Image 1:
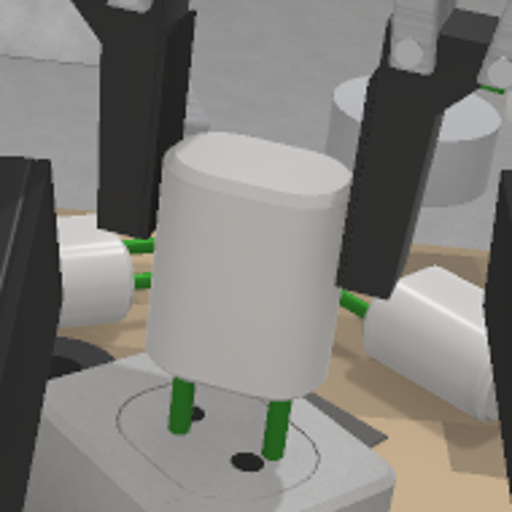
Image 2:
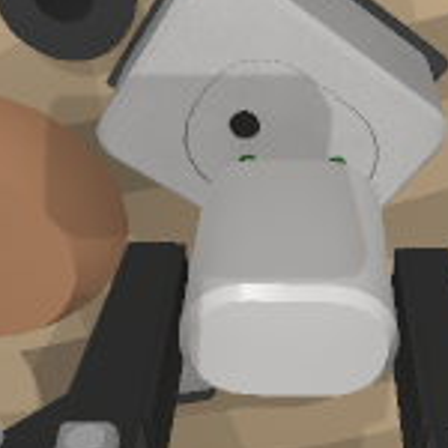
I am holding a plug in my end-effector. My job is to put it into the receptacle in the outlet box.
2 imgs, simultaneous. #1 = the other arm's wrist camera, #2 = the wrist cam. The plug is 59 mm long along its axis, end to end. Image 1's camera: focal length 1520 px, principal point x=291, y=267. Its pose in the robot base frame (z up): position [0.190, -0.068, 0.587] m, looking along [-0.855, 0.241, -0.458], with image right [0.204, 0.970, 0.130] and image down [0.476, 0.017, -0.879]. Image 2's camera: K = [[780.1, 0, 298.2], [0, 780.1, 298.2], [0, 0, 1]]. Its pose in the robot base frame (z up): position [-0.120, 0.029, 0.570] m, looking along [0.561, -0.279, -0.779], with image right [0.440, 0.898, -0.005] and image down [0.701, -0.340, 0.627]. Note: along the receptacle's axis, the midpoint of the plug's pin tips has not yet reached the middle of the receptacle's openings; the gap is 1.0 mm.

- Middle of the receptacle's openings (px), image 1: x=217, y=437
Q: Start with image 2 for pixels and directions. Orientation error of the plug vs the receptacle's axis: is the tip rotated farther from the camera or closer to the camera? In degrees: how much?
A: 0°
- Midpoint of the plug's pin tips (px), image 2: x=292, y=163
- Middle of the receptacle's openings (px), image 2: x=281, y=149
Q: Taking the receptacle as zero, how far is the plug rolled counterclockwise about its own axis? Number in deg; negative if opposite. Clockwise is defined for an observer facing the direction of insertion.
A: +35
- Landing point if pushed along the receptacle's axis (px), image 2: x=292, y=161
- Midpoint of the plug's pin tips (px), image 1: x=225, y=443
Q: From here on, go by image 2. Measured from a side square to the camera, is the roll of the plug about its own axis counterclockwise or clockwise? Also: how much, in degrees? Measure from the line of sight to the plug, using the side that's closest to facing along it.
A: 0°
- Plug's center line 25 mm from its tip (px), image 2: x=291, y=228
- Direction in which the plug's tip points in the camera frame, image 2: [0.00, -0.63, 0.78]
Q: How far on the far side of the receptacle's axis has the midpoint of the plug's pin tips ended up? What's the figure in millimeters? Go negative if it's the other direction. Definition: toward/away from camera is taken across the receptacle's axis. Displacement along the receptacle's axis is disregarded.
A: +3
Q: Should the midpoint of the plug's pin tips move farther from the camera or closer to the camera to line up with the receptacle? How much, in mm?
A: 3 mm closer
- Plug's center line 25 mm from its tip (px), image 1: x=240, y=331
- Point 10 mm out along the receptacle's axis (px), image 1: x=223, y=393
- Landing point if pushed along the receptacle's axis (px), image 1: x=224, y=447
